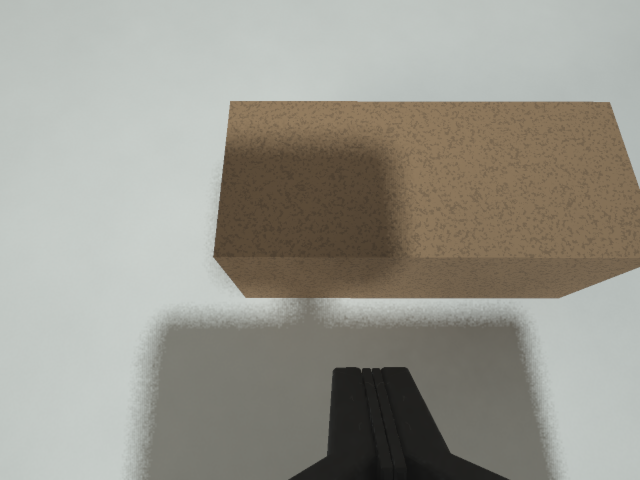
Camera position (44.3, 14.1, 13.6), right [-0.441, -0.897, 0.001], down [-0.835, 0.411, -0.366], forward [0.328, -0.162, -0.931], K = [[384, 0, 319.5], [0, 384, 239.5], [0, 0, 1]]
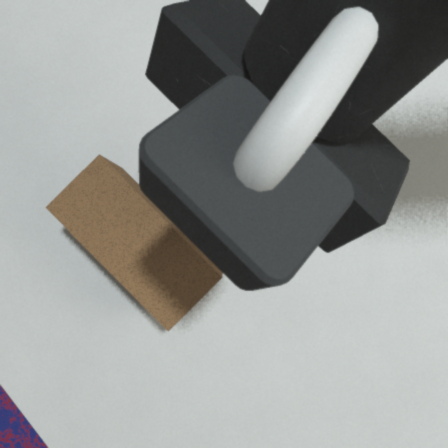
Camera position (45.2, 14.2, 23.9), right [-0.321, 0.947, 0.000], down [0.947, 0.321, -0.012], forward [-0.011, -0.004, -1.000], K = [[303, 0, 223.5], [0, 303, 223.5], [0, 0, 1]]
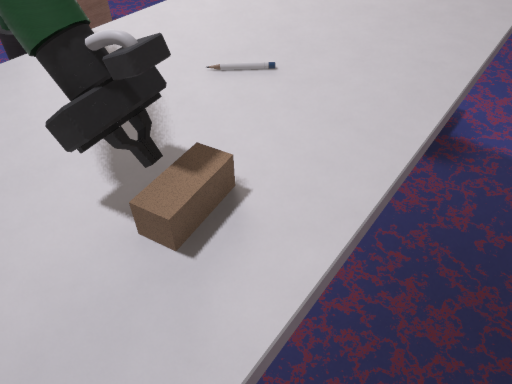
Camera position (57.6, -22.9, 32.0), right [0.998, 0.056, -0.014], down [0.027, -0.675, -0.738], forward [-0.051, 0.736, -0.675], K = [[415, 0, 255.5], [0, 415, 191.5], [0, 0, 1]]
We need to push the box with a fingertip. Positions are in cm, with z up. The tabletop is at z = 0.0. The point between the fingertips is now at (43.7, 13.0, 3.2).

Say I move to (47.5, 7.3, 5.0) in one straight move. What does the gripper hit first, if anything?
The box
